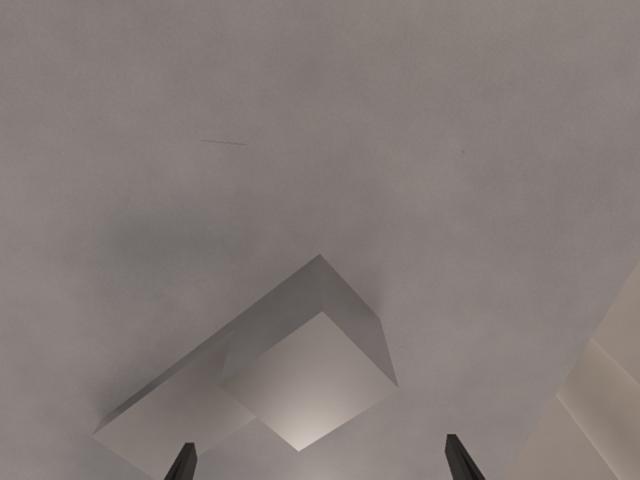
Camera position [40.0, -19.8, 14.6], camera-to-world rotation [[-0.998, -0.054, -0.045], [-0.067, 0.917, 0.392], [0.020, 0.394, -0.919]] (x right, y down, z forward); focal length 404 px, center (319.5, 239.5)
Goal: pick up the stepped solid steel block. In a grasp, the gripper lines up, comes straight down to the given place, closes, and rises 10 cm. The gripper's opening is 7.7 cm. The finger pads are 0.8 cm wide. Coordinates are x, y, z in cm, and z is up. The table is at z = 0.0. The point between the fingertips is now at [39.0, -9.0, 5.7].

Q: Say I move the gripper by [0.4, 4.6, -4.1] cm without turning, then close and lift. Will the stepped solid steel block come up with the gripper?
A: No.
